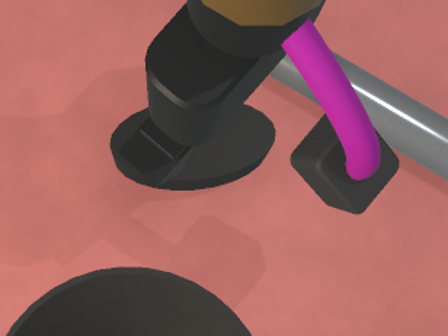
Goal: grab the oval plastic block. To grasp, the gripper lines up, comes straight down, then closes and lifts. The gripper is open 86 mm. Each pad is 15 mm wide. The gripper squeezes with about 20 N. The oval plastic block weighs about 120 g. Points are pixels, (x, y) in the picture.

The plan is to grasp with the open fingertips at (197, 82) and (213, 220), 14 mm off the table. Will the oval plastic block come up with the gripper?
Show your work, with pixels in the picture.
Way in: clear.
The fingers overlap it by 22 mm from their tips.
Width at the pads: 47 mm
Once gripped, the pads press on it head-on.
Weight: about 120 g
Center of mass: (191, 145), 8 mm horizontally from the middle of where it's gripped
The pads can hold that.
Answer: Yes
